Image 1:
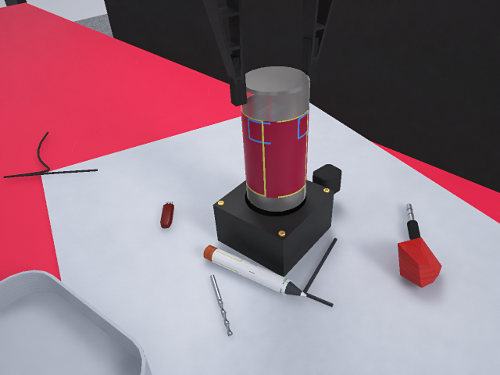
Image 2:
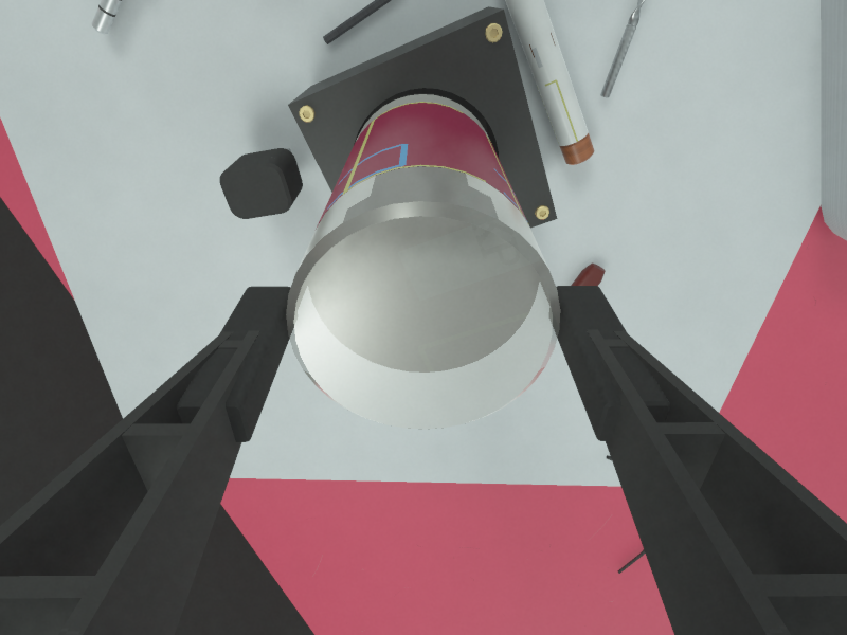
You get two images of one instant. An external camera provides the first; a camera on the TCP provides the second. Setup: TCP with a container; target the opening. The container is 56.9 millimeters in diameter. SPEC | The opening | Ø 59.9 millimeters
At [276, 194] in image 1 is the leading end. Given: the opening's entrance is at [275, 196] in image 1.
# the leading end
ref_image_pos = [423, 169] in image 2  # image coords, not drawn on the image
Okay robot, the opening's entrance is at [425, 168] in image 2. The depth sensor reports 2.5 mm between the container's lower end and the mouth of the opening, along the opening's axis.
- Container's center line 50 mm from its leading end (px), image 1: [275, 149]
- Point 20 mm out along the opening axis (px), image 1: [275, 179]
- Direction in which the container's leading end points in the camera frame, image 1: [0.05, 0.80, 0.60]
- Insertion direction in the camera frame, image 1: [0.05, 0.80, 0.60]
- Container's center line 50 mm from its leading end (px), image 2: [423, 216]
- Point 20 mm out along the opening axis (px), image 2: [425, 183]
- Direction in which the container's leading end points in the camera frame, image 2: [0.00, -0.55, 0.84]
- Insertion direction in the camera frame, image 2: [0.00, -0.55, 0.84]
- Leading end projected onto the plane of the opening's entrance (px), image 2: [423, 167]
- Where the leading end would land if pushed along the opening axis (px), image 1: [276, 196]
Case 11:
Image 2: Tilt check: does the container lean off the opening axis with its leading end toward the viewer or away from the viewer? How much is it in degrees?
0°
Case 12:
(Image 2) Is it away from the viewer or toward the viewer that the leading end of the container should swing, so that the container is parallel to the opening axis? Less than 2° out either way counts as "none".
none
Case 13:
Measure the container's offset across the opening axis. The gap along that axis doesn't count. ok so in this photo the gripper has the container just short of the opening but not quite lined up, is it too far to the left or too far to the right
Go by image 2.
too far to the left
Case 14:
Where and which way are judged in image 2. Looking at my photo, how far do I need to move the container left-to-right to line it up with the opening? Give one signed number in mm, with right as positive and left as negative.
+0.9 mm
